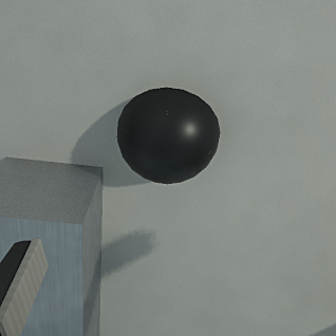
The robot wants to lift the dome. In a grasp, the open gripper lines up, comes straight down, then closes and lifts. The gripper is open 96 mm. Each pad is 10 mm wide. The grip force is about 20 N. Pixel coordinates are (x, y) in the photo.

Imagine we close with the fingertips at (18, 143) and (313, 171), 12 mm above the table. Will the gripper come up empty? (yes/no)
yes
